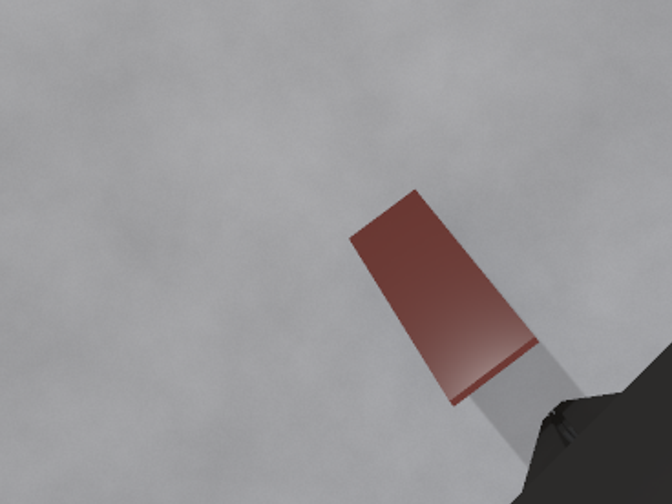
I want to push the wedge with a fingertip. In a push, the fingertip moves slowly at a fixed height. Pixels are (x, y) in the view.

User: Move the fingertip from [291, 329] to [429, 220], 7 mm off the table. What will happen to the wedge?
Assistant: It slides, and turns clockwise by about 45° (seen from above).
